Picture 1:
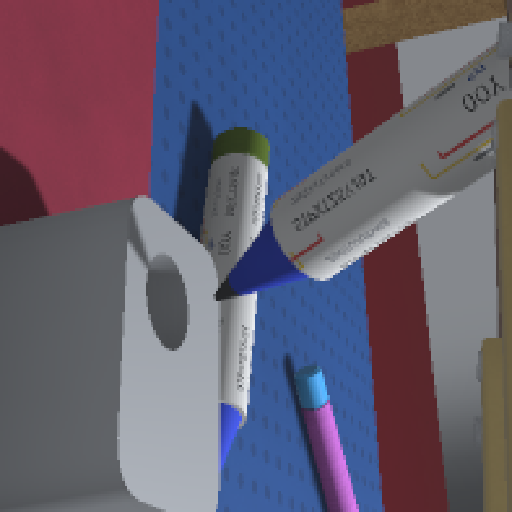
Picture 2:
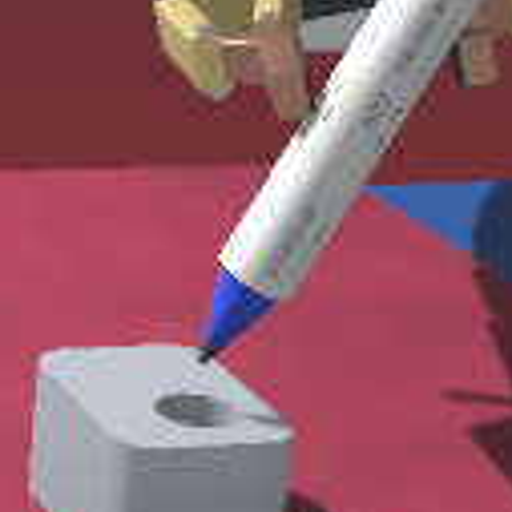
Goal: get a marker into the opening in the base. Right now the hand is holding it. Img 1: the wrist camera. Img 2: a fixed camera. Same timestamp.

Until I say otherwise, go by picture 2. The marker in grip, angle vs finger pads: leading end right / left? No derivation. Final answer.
Left
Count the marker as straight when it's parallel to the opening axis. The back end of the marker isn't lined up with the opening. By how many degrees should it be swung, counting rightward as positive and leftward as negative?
-25°
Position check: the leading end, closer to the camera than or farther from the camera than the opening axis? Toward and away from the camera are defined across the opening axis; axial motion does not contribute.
Farther
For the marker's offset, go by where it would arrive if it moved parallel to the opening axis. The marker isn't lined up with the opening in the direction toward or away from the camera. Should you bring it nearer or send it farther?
Nearer
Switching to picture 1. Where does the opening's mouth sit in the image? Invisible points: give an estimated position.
[167, 301]
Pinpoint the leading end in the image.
[217, 297]
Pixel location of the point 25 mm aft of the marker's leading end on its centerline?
[308, 234]
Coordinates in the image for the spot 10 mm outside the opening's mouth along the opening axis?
[214, 291]
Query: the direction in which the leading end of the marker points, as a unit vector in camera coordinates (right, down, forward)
[-0.75, 0.56, 0.35]
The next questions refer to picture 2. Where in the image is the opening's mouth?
[197, 410]
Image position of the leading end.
[201, 362]
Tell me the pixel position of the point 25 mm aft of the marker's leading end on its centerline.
[257, 273]
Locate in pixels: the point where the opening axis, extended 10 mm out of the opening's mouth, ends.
[200, 369]
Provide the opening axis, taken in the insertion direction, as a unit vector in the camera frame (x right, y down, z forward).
[-0.05, 0.98, 0.18]
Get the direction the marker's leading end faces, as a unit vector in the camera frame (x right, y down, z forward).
[-0.46, 0.85, 0.25]
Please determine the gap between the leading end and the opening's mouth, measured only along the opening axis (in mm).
11
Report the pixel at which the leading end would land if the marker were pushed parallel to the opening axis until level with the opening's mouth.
[196, 407]
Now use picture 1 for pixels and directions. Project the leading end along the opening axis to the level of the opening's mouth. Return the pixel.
[166, 307]
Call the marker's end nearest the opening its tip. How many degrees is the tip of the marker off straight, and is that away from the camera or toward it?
16°, away from the camera
